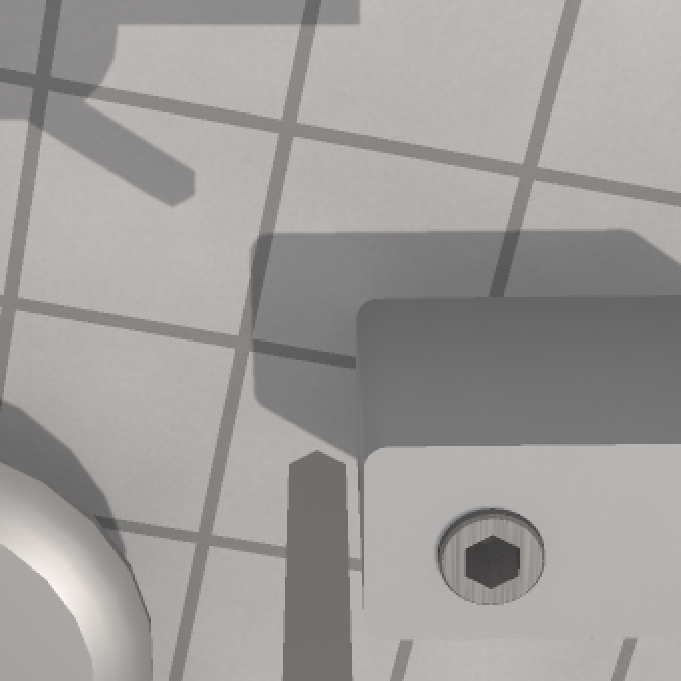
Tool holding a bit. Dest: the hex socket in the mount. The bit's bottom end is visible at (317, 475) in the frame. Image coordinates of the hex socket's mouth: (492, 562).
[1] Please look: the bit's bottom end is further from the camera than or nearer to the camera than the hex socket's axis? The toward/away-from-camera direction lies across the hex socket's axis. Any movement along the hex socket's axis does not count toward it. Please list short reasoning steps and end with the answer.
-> Tip at (317, 475), hex socket at (492, 562)
Gap along the axis ≈ 10.2 mm
Pushed straight in, it lands at (317, 423)
Its miss has a component of 152.4 px nearer to the camera
Scale that way ≈ 7.46 px/mm
Offset = 152.4 / 7.46 = 20.4 mm
=> Nearer
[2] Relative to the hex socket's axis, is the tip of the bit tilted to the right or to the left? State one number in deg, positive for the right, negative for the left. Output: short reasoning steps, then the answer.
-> Tip at (317, 475)
30 mm back along its center line: (317, 671)
If it were straight, that would be at (317, 671)
The difference has a component of 0.0 px to the right
At about 11.32 px/mm, that's 0.0 / 11.32 = 0.0 mm
Its rear end leans asin(0.0 / 30) = 0° that way
=> 0
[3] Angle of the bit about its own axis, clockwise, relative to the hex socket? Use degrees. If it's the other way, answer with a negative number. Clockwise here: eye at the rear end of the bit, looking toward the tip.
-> 1
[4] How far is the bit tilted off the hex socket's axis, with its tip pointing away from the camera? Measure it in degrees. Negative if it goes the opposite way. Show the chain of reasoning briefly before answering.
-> If it were straight, the bit would be seen about 34° from end-on
It's seen about 34° from end-on
Its rear end leans 34 - 34 = 0°
=> 0
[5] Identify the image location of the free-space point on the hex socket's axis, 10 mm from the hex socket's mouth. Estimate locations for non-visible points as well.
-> (502, 619)
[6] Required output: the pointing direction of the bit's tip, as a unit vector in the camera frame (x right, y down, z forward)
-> [0.00, -0.32, 0.95]
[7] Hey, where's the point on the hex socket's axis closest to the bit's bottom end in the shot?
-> (502, 620)
